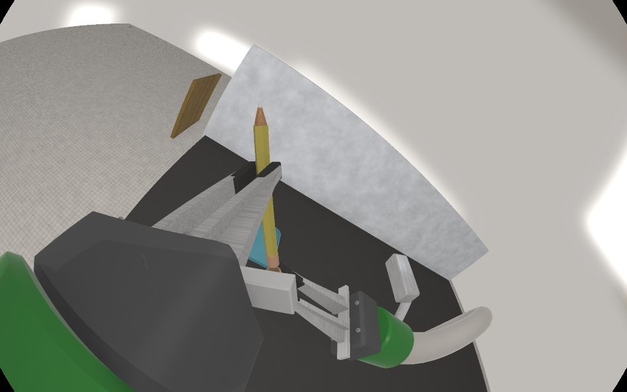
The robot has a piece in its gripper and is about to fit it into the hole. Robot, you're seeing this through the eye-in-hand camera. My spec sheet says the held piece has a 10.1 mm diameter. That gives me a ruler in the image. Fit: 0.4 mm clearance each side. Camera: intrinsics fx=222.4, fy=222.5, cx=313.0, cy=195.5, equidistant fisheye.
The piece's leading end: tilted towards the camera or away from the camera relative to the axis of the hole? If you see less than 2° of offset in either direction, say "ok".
towards

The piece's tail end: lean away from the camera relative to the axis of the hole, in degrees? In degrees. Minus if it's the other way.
9

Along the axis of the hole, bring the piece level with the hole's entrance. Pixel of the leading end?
(274, 267)

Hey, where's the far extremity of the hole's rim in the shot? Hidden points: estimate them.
(271, 267)

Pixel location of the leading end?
(273, 264)

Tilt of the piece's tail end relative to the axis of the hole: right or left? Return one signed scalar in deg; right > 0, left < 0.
4

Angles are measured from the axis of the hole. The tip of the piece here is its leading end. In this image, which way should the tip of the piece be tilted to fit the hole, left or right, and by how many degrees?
Right, 4 degrees

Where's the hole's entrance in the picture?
(273, 271)

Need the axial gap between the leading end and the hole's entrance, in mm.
3.7

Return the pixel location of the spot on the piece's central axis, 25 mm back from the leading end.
(270, 240)

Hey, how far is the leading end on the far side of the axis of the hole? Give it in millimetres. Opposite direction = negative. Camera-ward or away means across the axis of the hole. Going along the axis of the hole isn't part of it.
4.4

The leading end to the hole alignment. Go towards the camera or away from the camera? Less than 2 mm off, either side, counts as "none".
towards

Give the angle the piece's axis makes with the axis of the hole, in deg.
9
